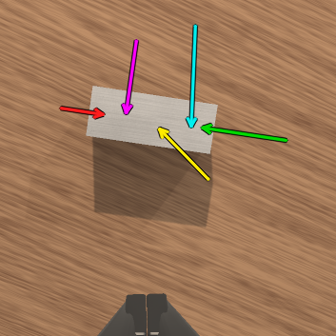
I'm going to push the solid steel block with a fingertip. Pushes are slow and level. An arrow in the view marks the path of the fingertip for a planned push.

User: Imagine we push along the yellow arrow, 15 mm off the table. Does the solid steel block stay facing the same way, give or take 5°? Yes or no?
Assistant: No
